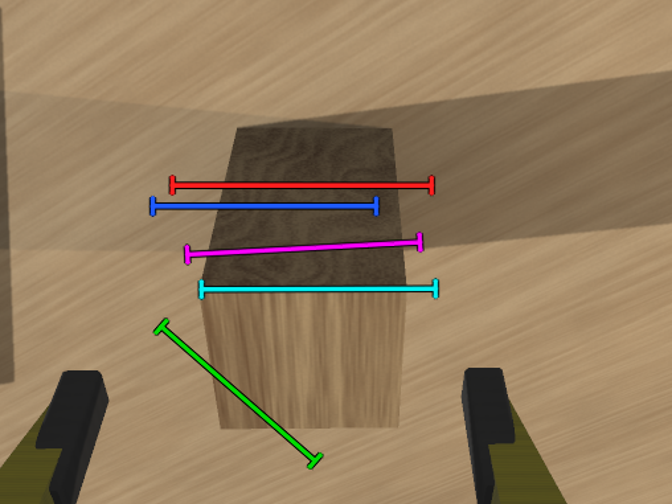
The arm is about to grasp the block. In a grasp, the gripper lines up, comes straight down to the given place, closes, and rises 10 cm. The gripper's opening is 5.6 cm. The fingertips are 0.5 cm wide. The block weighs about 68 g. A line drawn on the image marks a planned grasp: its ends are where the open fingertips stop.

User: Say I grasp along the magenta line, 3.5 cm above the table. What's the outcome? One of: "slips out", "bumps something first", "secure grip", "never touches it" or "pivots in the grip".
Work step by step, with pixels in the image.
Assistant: Open fingertips: (187, 254) and (419, 242)
Way in: clear.
The fingers overlap it by 3.0 cm from their tips.
Width at the pads: 4.0 cm
Once gripped, the pads press on it head-on.
Weight: about 68 g
Center of mass: (312, 267), 0.8 cm horizontally from the middle of where it's gripped
The pads can hold that.
Answer: secure grip
